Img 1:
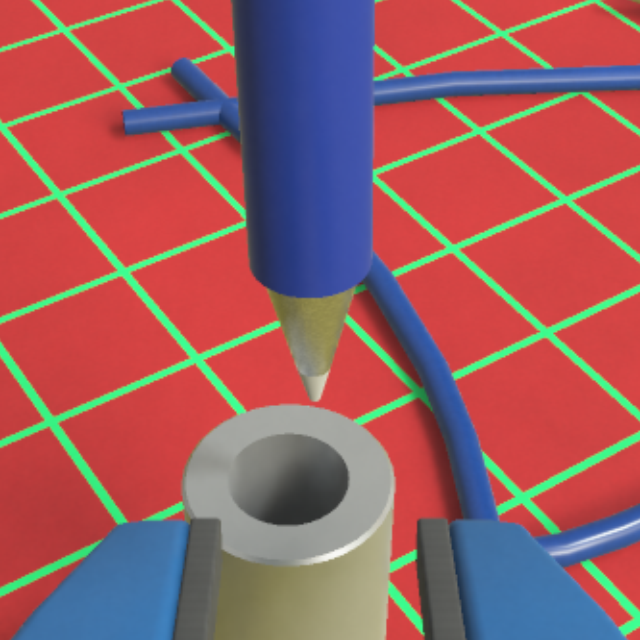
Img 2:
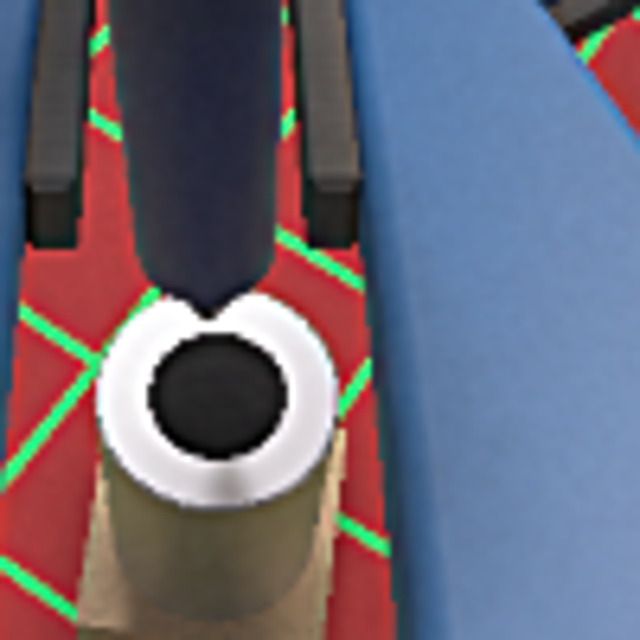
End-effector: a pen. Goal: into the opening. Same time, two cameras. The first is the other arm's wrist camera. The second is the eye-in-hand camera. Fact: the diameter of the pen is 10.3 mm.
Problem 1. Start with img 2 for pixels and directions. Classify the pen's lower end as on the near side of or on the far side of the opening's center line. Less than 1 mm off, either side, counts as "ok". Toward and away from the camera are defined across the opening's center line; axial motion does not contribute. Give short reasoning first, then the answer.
Img 2: lower end at (209,318), opening at (217,395)
Img 1: lower end at (314,397), opening at (288,478)
Let g be the gap along the axis, d the offset away from img 2's camera, and s the offset to the right in img 2
s ≈ -0.9 mm
In img 2 it looks 6.1 mm out along the axis: 0.35 g + 0.94 d + 0.01 s = 6.1
In img 1 it looks 7.2 mm out along the axis: 0.66 g - 0.32 d - 0.68 s = 7.2
Solving: g = 11.1 mm, d = 2.4 mm
Answer: far side
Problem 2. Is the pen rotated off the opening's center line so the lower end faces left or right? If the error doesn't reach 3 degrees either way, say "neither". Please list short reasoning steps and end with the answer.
Lower end at (209,318)
30 mm back along its center line: (201,159)
If it were straight, that would be at (212,146)
The difference has a component of 10.1 px left
At about 15.12 px/mm, that's 10.1 / 15.12 = 0.7 mm
Its top leans asin(0.7 / 30) = 1° that way, so its lower end points right
Answer: neither
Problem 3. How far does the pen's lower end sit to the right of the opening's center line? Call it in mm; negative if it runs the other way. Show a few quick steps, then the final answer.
Lower end at (209,318), opening at (217,395)
Gap along the axis ≈ 11.3 mm
Pushed straight in, it lands at (208,368)
Its miss has a component of 10.4 px left
Scale that way ≈ 11.96 px/mm
Offset = 10.4 / 11.96 = 0.9 mm
Answer: -0.9
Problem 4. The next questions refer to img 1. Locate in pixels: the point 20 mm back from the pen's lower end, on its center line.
(309,219)
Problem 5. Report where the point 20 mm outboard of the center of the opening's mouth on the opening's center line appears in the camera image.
(285,325)
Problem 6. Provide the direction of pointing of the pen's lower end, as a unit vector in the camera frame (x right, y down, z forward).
[0.02, 0.73, 0.68]
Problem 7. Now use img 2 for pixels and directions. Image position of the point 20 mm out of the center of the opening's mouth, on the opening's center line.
(220,303)
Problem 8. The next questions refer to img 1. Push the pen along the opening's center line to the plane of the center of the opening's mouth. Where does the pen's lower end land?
(314,479)
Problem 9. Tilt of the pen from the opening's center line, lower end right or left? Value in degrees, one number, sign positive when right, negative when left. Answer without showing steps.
1
